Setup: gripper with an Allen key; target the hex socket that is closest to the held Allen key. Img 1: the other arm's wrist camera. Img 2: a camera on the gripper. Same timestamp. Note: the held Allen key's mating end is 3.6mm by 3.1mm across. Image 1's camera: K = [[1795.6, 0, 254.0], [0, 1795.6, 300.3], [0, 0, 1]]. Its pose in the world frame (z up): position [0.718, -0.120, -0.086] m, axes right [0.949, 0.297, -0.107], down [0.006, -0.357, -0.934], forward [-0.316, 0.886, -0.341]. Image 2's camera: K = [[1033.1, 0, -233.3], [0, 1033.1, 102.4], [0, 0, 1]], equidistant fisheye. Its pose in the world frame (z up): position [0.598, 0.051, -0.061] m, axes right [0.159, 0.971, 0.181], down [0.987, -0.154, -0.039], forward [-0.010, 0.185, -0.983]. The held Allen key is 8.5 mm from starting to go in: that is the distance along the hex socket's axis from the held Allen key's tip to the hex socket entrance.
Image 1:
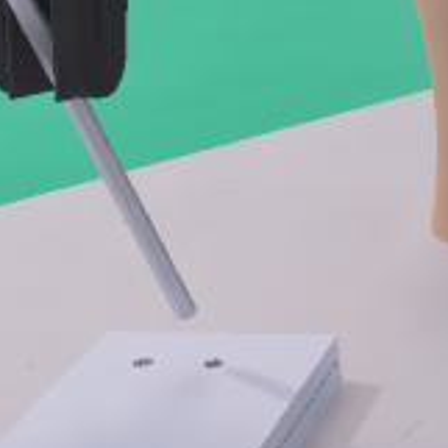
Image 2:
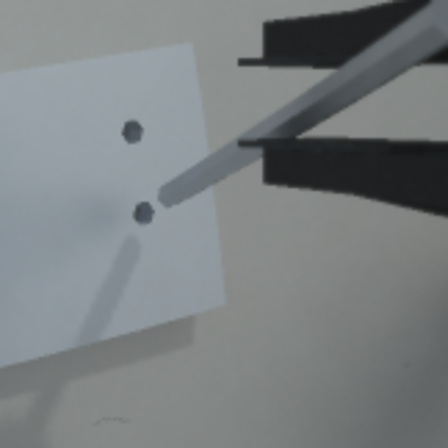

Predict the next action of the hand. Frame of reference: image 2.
Tilt the Allen key's tail end 11° toward the bottom of the picture and 16° to the far side, pivoting on its tip. Twist it 6° clockwise, as seen from its tail end. Shift the Allen key 2.8 mm toward the bottom of the picture and 1.4 mm to the far side. Then slide it straight in.
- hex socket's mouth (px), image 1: (213, 363)
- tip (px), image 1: (188, 315)
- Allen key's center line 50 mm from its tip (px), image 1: (43, 41)
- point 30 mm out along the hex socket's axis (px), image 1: (191, 184)
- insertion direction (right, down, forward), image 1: [0.11, 0.93, 0.34]
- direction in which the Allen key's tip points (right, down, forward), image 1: [0.41, 0.81, 0.43]
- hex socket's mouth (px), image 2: (143, 213)
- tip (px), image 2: (168, 196)
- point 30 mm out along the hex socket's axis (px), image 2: (267, 227)
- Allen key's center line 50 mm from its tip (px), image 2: (320, 103)
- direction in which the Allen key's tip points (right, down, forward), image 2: [0.07, 0.26, 0.96]
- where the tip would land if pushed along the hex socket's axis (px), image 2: (137, 193)
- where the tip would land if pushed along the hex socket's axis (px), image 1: (194, 364)
